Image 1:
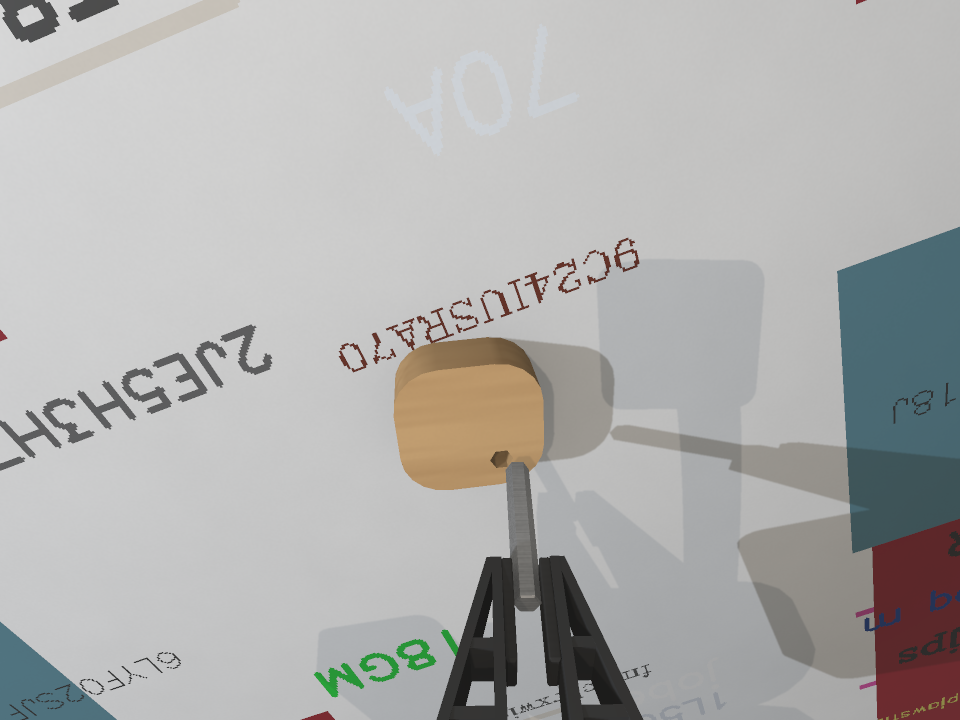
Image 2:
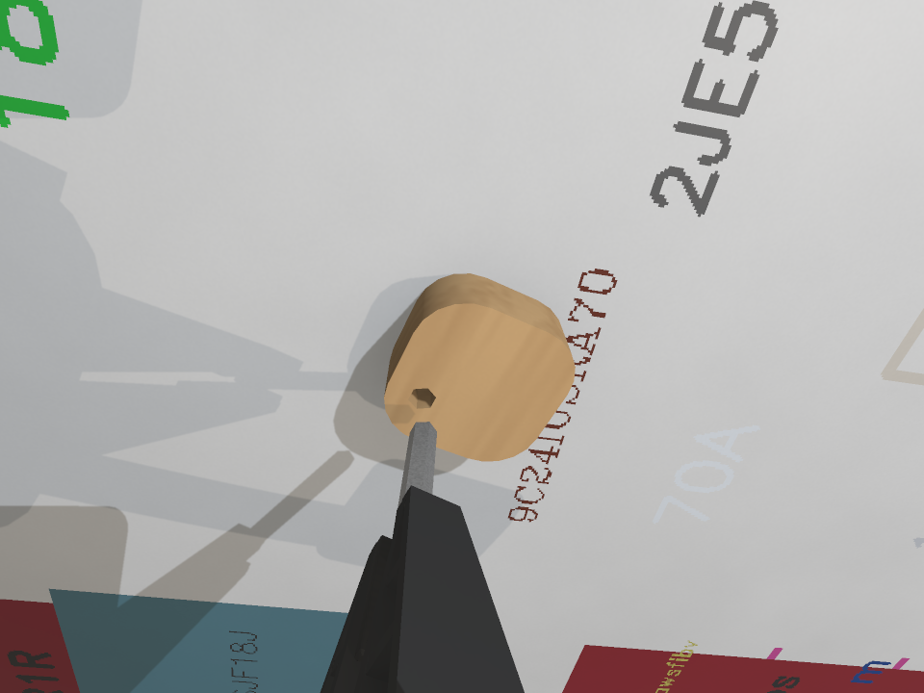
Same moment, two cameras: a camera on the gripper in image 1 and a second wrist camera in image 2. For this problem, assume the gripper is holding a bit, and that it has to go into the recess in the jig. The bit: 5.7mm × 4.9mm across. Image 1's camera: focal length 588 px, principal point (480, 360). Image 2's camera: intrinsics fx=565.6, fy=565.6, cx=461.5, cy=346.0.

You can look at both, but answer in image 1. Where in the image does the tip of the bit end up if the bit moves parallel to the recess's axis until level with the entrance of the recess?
(512, 452)
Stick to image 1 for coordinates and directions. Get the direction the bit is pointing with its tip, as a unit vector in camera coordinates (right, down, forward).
[0.00, -0.55, 0.84]
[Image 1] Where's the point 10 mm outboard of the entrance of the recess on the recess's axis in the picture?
(507, 484)
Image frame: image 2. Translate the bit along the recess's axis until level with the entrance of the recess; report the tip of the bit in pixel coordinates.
(424, 411)
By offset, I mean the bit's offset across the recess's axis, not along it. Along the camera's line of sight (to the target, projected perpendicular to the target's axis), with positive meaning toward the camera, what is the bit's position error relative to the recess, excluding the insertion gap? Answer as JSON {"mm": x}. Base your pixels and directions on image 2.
{"mm": -3.5}
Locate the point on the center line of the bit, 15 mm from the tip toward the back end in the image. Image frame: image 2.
(418, 474)
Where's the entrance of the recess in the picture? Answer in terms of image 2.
(422, 398)
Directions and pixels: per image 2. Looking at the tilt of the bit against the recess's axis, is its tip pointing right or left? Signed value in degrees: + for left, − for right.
-2
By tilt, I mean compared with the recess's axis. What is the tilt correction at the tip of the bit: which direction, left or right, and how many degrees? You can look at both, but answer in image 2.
Left, 2°
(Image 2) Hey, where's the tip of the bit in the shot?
(423, 431)
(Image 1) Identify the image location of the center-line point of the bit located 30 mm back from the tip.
(525, 572)
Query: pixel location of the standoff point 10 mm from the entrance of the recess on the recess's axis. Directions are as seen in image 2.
(420, 428)
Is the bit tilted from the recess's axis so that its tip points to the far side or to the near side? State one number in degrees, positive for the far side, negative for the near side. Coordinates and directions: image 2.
8
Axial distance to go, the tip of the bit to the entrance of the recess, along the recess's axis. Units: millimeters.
6.7 mm
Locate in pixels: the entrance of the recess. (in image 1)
(501, 459)
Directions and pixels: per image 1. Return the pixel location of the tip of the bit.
(517, 468)
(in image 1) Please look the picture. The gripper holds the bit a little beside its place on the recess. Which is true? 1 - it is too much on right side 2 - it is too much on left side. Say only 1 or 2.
1
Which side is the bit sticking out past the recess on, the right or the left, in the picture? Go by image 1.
right
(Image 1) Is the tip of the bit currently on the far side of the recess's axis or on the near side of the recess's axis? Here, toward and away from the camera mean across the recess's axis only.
Near side
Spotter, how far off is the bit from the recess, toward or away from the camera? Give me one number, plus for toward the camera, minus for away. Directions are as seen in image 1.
+1.4 mm
